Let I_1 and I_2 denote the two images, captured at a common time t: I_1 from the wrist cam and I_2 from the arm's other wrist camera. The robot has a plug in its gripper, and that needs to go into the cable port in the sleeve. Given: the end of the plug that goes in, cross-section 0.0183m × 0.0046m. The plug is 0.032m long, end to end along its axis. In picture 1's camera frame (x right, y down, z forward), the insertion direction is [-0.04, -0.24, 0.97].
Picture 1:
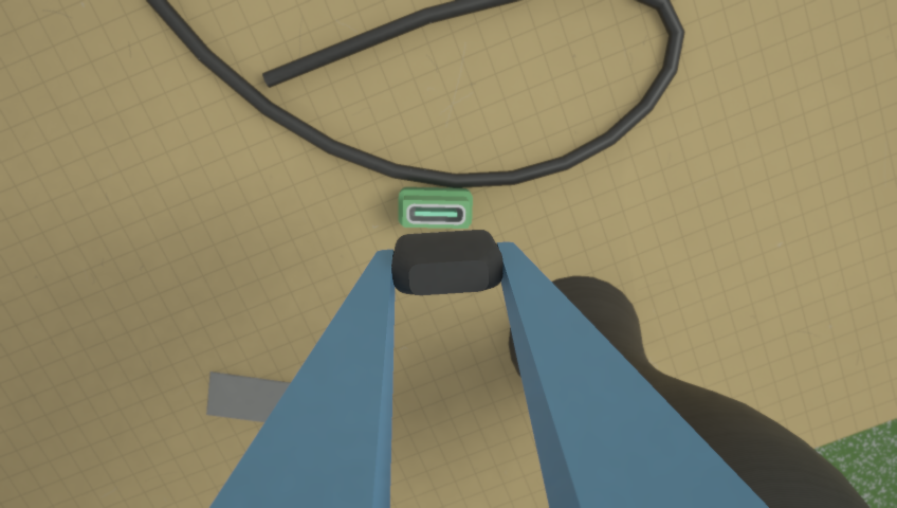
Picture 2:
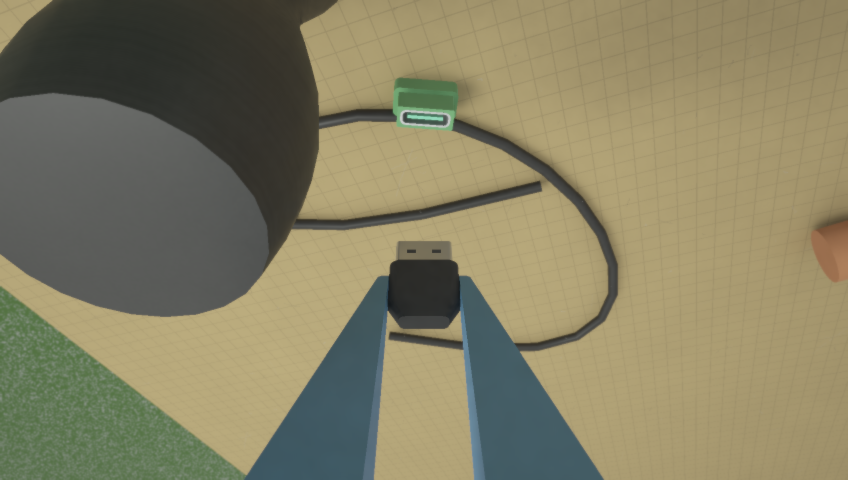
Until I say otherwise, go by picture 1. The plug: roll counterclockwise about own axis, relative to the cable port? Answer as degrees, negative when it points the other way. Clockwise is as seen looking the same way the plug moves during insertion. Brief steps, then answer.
Across its tip, its midline runs from (404, 243) to (481, 238)
Matched to the cable port, that would run from (404, 240) to (481, 241)
So it's rolled about 5° counterclockwise
Final answer: 5

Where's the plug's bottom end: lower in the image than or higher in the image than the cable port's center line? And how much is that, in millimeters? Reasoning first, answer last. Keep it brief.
Tip at (443, 240), cable port at (436, 214)
Gap along the axis ≈ 68.8 mm
Pushed straight in, it lands at (436, 198)
Its miss has a component of 15.8 px up in the image
Scale that way ≈ 2.82 px/mm
Offset = 15.8 / 2.82 = 5.6 mm
Final answer: 5.6 mm higher

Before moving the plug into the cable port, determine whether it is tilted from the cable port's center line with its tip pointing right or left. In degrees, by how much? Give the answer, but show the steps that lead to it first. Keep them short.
Tip at (443, 240)
30 mm back along its center line: (448, 274)
If it were straight, that would be at (448, 274)
The difference has a component of 0.0 px right
At about 5.27 px/mm, that's 0.0 / 5.27 = 0.0 mm
Its back end leans asin(0.0 / 30) = 0° that way
Final answer: 0 deg

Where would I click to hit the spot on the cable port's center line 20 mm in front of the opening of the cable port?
(437, 225)

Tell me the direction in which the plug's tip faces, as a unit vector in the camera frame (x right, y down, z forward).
[-0.04, -0.24, 0.97]

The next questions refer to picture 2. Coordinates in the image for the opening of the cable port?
(425, 118)

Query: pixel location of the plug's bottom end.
(424, 245)

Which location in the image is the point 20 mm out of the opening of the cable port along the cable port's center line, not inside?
(425, 146)

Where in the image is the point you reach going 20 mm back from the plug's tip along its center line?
(424, 290)

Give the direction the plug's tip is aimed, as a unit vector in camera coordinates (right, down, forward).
[0.00, -0.70, 0.72]

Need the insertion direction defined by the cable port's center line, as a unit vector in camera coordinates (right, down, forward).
[0.00, -0.70, 0.72]

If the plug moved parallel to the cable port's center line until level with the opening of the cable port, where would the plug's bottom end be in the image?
(424, 130)
